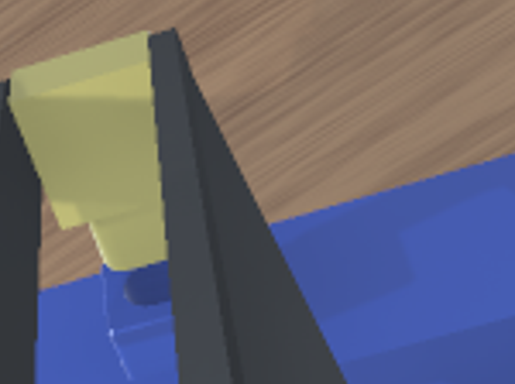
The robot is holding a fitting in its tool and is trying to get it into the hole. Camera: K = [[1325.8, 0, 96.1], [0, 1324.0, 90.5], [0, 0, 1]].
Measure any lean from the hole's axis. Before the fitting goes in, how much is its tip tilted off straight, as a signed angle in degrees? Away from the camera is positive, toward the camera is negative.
-8°
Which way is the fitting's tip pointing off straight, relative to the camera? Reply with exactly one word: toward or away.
toward
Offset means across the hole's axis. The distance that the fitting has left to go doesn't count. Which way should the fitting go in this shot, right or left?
It should go right.
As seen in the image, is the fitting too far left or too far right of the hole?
Too far left
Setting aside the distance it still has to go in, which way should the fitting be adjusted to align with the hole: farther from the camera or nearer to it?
Nearer
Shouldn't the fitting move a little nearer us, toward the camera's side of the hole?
Yes
